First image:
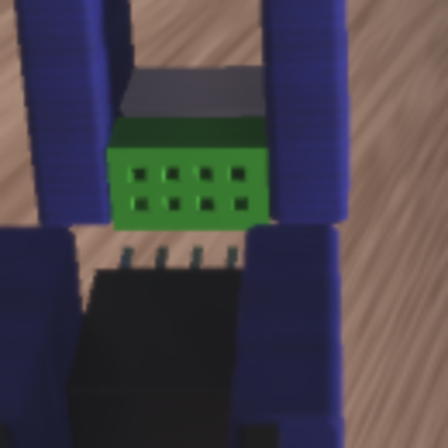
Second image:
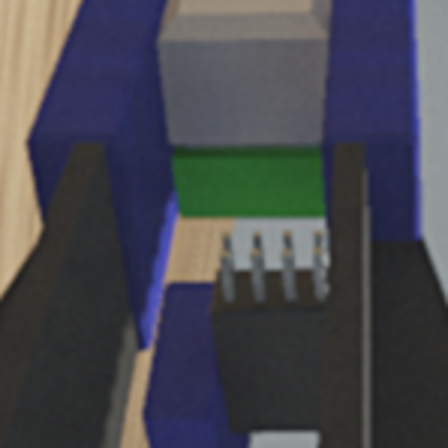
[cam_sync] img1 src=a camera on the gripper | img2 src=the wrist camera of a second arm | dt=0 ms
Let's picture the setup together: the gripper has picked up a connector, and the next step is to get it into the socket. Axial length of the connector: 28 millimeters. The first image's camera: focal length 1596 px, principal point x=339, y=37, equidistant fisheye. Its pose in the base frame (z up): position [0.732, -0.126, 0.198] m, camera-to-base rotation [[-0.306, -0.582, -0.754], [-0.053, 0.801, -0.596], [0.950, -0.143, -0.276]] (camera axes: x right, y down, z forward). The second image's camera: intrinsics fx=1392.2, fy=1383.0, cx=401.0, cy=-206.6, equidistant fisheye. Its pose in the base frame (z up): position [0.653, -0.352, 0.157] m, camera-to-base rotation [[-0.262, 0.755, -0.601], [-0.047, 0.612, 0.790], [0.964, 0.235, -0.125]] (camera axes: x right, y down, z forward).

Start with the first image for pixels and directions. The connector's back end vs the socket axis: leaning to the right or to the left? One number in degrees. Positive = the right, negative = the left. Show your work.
Leading end at x=181, y=266
20 mm back along its center line: x=165, y=376
If it were straight, that would be at x=160, y=376
The difference has a component of 4.9 px to the right
At about 11.2 px/mm, that's 4.9 / 11.2 = 0.4 mm
Its back end leans asin(0.4 / 20) = 1° that way, so its leading end points to the left
Answer: +1
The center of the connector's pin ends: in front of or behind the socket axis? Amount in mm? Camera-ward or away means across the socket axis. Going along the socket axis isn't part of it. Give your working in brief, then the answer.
The first image: leading end at x=181, y=266, socket at x=188, y=189
The second image: leading end at x=271, y=242, socket at x=262, y=192
Let g be the gap along the axis, d the offset away from the first image's camera, and s the offset to the right in the first image
s ≈ 0.9 mm
In the first image it looks 7.7 mm out along the axis: 0.46 g + 0.89 d - 0.01 s = 7.7
In the second image it looks 5.9 mm out along the axis: 0.8 g - 0.59 d - 0.07 s = 5.9
Solving: g = 10.0 mm, d = 3.5 mm
Answer: Behind, 3.5 mm
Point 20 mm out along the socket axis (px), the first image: x=168, y=286
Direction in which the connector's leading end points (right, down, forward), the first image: [-0.01, -0.37, 0.93]
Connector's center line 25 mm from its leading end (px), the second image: x=290, y=395
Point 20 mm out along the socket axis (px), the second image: x=274, y=327
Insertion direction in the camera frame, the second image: [-0.02, -0.94, -0.35]
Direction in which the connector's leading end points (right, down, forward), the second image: [-0.04, -0.94, -0.35]
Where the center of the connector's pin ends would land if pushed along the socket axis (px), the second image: x=264, y=172
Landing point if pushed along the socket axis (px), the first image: x=191, y=219
